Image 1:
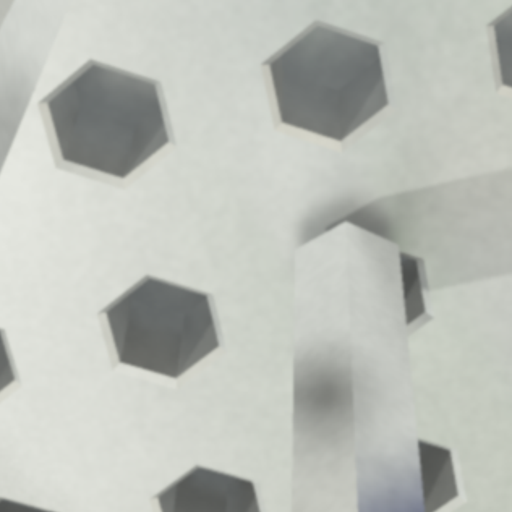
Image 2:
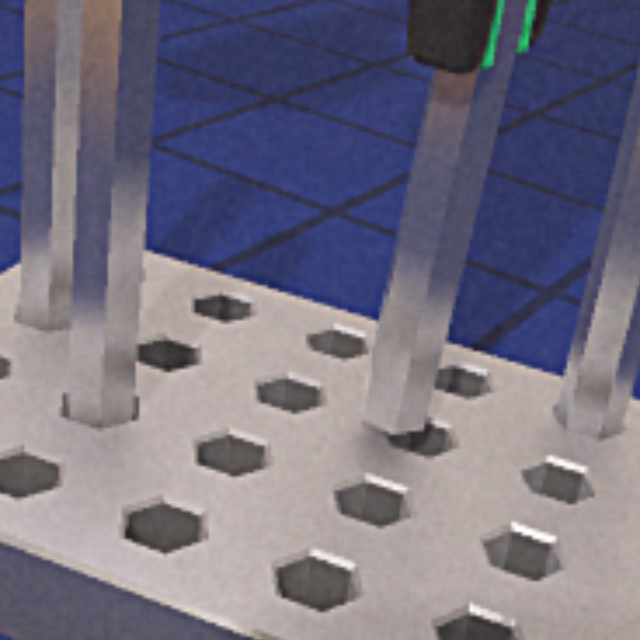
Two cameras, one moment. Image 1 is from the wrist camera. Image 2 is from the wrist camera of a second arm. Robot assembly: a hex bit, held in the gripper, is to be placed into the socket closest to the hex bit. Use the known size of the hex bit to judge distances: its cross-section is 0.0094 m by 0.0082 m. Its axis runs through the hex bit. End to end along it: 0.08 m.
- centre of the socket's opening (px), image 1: (370, 298)
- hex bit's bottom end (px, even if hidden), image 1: (347, 269)
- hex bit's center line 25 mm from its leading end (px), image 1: (356, 465)
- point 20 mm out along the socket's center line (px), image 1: (380, 437)
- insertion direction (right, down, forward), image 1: [-0.04, -0.43, 0.90]
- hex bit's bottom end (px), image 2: (391, 418)
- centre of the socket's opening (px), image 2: (420, 434)
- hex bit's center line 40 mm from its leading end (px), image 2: (456, 134)
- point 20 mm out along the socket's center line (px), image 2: (446, 299)
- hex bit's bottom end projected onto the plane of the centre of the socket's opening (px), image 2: (389, 429)
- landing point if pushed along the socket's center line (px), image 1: (347, 258)

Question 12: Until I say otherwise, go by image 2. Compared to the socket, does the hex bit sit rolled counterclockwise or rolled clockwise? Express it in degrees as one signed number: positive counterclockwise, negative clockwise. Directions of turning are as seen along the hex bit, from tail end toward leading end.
-8

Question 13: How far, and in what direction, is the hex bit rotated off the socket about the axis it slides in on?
8 degrees clockwise

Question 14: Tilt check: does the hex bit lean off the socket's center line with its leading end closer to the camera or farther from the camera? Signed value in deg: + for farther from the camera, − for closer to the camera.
+1

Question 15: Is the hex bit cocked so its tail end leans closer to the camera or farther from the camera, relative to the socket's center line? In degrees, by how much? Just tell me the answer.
closer, 1 deg

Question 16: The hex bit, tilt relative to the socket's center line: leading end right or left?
left

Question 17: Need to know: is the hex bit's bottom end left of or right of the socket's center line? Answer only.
left
